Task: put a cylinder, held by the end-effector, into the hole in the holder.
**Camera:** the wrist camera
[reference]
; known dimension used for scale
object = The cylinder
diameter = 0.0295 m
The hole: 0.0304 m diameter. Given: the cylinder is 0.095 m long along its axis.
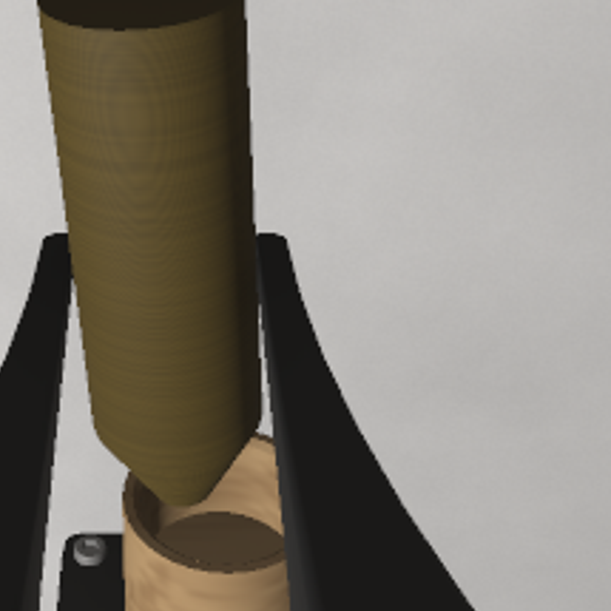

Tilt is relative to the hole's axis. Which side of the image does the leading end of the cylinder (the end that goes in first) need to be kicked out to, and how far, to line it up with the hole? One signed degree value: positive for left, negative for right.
4°
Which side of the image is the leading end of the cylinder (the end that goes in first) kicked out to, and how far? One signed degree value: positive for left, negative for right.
-4°
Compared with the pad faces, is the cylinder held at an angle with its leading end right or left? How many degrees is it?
Right, 4°
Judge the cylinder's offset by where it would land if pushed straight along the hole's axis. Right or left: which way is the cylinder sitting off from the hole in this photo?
left
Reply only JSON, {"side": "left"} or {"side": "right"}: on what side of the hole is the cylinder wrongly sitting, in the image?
{"side": "left"}
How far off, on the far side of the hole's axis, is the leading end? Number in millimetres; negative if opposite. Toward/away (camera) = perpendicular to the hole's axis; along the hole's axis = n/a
-1
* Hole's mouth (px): (223,494)
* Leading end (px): (183,486)
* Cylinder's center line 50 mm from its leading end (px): (163,254)
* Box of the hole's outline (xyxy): [140, 438, 307, 558]
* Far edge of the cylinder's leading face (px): (184,465)
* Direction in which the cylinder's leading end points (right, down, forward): [0.07, 0.87, 0.49]
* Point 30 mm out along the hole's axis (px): (227,363)
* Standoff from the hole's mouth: 3 mm
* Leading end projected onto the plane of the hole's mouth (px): (183,497)
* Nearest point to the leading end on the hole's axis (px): (223,483)
